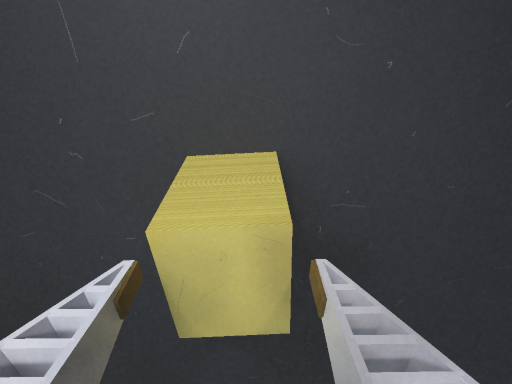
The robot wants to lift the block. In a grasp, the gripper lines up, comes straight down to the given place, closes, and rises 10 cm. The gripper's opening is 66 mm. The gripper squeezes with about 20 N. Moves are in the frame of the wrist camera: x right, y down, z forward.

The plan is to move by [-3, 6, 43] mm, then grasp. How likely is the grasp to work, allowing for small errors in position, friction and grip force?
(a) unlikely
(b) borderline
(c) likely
c
